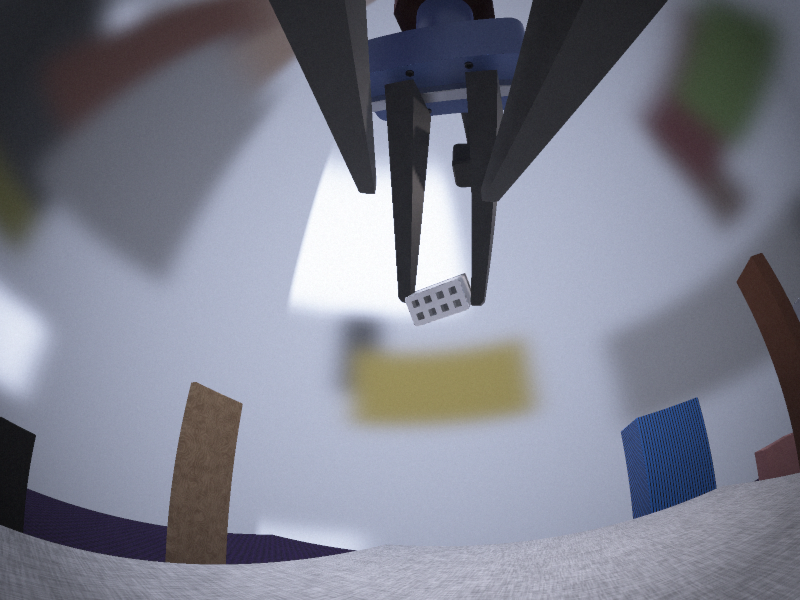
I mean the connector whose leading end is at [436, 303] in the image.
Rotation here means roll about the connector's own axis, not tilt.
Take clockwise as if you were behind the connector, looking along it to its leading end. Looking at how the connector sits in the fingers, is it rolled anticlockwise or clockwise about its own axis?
Clockwise

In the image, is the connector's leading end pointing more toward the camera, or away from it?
Toward

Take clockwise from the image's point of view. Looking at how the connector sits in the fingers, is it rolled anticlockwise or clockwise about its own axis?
Anticlockwise

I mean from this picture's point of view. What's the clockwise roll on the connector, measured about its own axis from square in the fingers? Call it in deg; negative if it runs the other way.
-21
